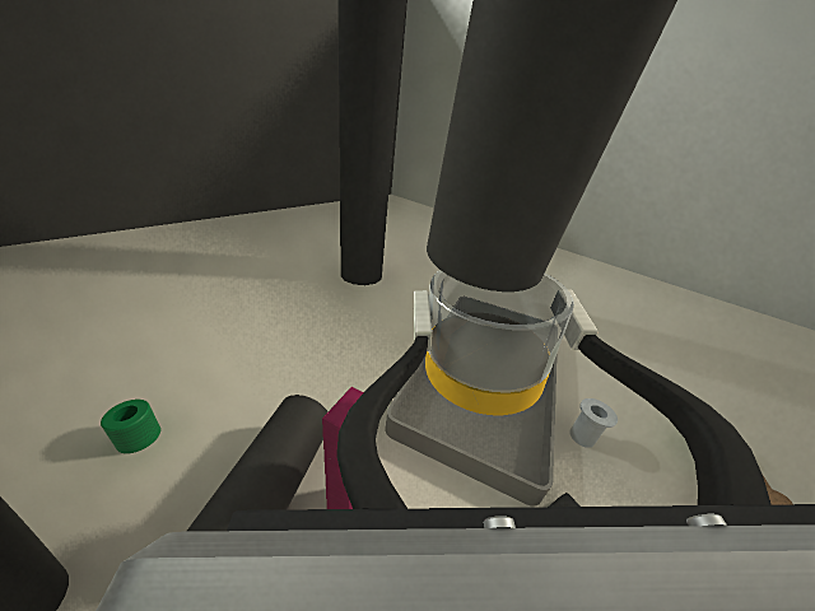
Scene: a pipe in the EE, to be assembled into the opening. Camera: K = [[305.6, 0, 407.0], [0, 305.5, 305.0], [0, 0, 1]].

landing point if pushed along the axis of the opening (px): [480, 279]
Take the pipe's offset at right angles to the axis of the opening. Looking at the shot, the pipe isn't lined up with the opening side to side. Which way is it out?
Left
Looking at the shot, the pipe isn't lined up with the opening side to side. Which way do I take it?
Right
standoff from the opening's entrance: 9.0 mm
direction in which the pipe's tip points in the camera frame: [-0.13, 0.77, 0.62]
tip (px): [483, 256]
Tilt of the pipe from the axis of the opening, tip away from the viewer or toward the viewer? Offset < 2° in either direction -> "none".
away
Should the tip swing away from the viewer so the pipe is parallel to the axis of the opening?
no
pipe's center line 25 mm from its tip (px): [508, 182]
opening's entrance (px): [499, 287]
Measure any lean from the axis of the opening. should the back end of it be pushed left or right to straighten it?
left
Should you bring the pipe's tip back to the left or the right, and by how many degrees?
The right, 8.1°
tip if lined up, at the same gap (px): [503, 263]
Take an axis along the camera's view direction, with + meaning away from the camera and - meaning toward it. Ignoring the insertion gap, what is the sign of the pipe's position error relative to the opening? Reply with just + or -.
+
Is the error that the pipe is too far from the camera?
Yes
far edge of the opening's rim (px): [501, 263]
